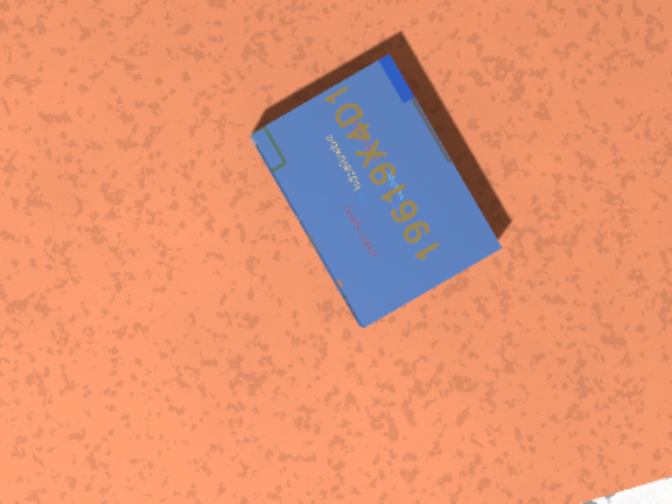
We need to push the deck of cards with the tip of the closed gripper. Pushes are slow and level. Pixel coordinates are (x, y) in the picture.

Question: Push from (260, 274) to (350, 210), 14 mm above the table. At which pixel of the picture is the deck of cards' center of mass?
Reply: (373, 191)

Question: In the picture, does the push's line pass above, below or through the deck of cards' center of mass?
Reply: Through it

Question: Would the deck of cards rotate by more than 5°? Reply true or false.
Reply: false
